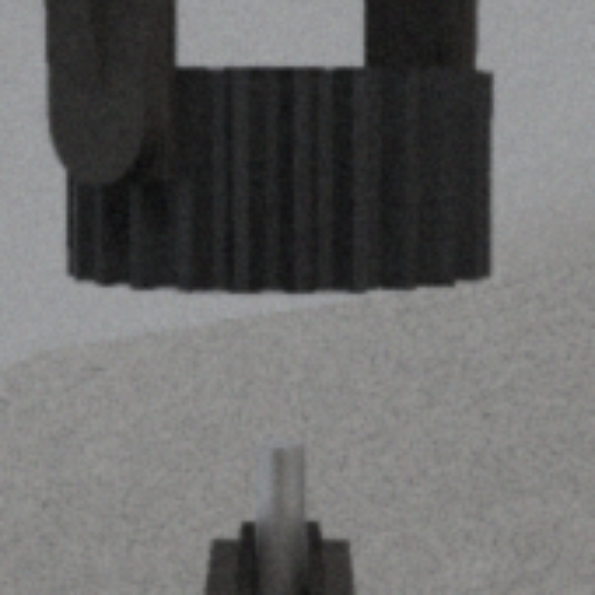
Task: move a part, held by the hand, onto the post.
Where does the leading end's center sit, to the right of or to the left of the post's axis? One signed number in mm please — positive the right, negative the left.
0.0

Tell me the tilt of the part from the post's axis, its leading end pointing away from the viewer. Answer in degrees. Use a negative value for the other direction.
0
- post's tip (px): (280, 442)
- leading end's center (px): (280, 272)
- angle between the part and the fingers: 0 deg
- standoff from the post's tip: 17.0 mm
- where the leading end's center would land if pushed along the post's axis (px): (280, 442)
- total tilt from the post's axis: 0 deg
